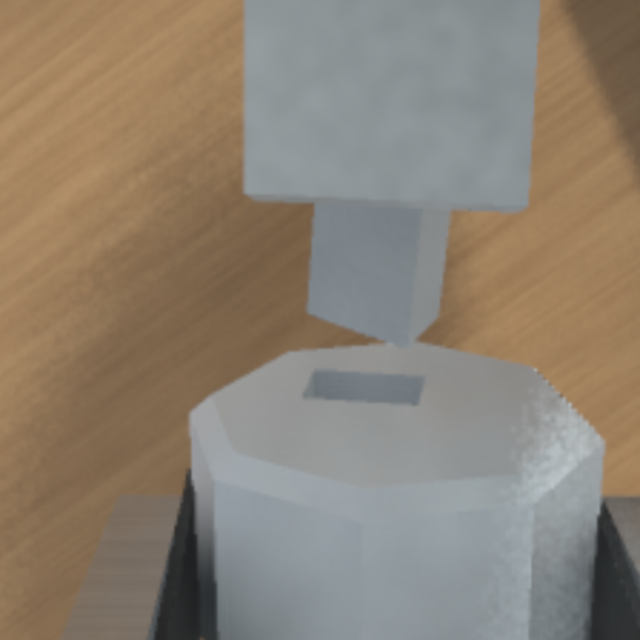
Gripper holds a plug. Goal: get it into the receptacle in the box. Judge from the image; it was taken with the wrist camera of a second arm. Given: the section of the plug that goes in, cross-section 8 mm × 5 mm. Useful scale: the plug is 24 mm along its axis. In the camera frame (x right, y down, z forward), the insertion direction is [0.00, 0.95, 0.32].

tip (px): [372, 318]
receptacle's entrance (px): [364, 386]
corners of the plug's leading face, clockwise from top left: [306, 316], [340, 286], [437, 319], [407, 352]
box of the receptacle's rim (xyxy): [301, 369, 426, 405]
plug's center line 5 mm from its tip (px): [378, 258]
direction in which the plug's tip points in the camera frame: [-0.06, 0.85, 0.52]
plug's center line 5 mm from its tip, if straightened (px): [373, 251]
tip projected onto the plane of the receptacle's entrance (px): [371, 409]
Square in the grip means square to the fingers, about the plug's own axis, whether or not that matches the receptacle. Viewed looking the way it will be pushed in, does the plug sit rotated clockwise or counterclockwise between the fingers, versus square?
clockwise
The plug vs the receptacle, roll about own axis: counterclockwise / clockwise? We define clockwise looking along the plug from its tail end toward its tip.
clockwise
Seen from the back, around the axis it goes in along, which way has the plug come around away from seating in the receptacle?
Clockwise
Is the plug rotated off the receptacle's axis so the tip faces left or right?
left
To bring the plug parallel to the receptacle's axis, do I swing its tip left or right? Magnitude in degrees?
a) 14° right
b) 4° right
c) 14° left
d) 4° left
b
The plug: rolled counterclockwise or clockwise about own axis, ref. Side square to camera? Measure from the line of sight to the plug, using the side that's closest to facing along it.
clockwise
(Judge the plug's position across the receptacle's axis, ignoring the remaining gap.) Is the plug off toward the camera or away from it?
toward
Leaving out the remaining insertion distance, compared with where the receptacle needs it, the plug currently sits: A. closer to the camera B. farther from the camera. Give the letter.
A
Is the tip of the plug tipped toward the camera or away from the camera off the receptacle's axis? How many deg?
13° away
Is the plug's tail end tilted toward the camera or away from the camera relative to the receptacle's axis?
toward
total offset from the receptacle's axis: 0.44 cm
